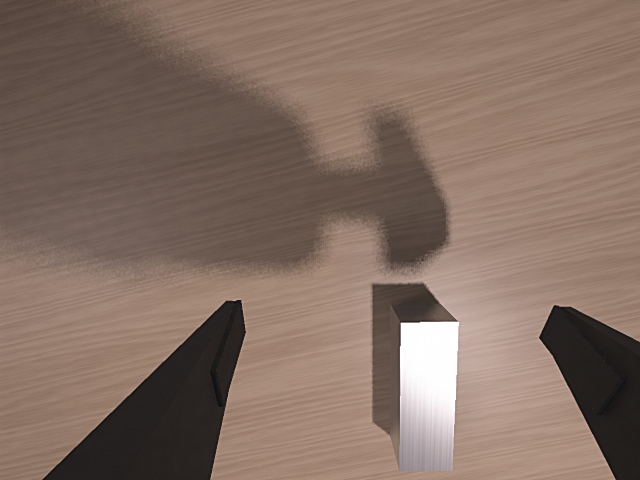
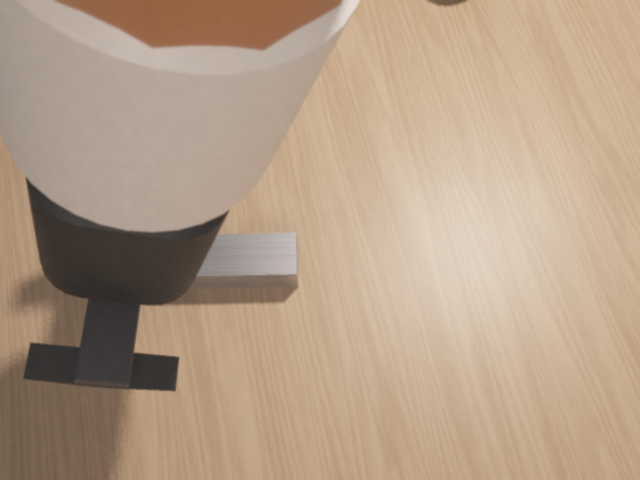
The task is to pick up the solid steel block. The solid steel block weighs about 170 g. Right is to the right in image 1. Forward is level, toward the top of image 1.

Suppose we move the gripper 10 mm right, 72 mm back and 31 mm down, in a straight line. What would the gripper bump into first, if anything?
Nothing
